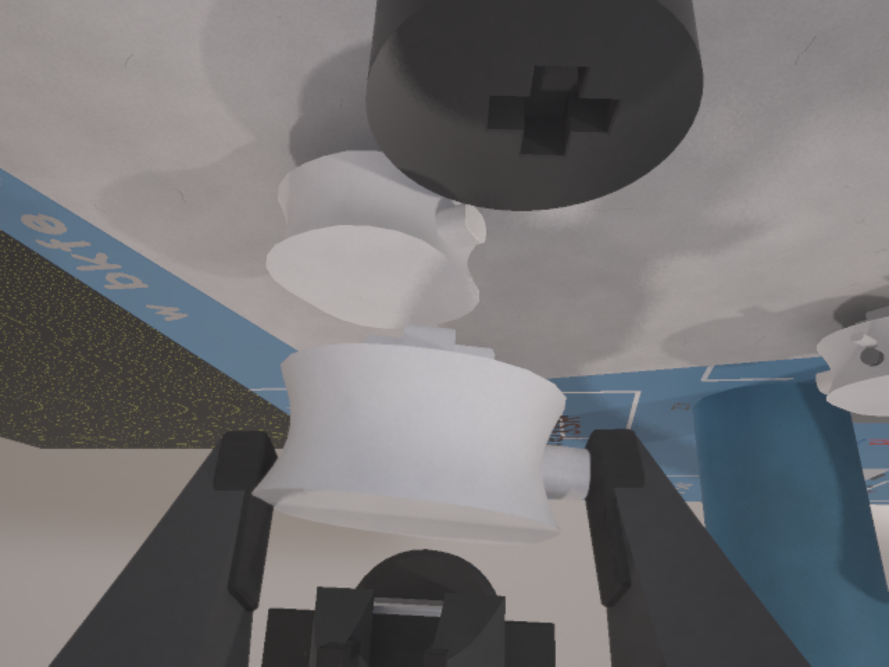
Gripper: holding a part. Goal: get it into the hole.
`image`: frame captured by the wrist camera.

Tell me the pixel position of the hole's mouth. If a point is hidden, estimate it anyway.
(550, 116)
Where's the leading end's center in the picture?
(430, 350)
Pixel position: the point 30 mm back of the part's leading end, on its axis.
(409, 513)
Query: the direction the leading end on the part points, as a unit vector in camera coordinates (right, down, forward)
[0.11, -0.92, 0.38]
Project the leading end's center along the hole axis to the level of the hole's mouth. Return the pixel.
(440, 162)
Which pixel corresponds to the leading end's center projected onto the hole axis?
(556, 322)
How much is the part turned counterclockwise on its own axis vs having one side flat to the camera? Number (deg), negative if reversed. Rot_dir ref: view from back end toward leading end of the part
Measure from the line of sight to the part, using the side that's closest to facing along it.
+3
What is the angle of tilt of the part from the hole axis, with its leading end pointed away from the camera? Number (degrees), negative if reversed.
0
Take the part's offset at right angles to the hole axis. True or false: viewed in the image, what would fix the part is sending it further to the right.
True
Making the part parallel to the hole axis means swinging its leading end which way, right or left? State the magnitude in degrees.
Left, 4 degrees
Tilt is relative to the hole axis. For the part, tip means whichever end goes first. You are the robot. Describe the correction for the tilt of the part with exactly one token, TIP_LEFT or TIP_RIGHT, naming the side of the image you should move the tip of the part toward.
TIP_LEFT
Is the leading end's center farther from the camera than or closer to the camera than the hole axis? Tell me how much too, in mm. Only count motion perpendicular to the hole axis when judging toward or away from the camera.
Farther, 13.9 mm
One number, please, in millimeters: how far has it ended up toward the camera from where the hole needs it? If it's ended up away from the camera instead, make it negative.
-13.9 mm
